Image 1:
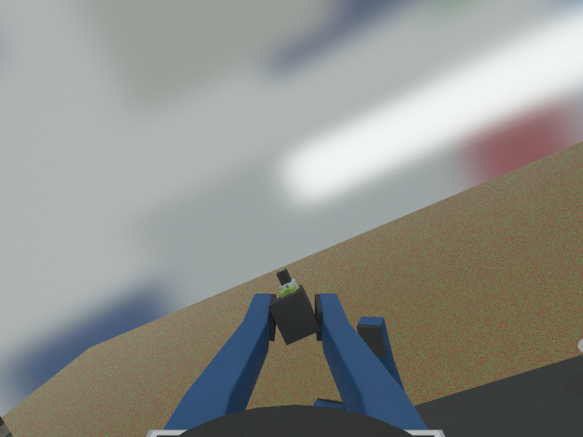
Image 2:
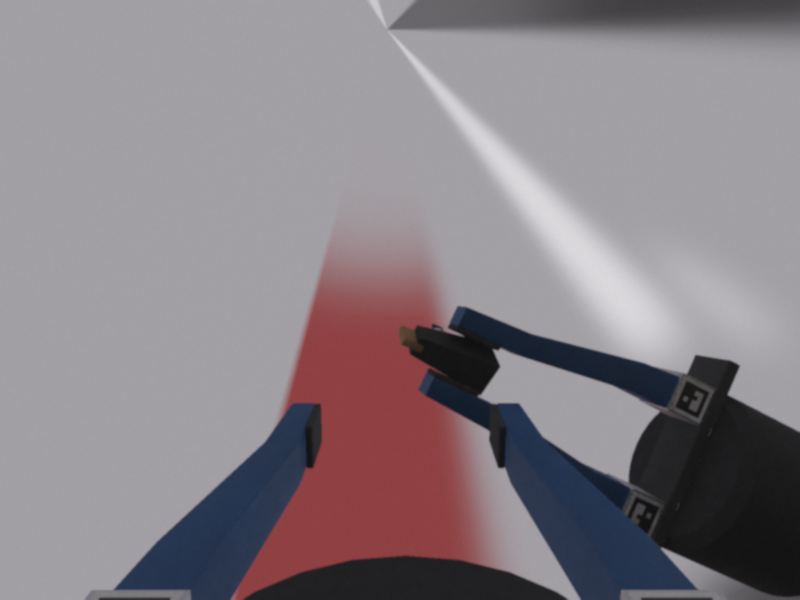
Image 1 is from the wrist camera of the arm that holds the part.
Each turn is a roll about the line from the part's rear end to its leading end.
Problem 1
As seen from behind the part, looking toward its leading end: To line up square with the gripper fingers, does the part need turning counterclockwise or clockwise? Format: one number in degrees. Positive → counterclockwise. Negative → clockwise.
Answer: -25.3
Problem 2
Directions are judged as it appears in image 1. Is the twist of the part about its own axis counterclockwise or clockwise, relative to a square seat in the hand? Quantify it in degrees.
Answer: Counterclockwise, 25.3°
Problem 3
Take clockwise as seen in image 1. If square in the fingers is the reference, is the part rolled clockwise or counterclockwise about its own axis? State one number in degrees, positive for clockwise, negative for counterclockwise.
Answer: -25.3
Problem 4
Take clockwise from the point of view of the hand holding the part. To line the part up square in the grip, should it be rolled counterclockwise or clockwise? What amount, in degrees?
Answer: Clockwise, 25.3°
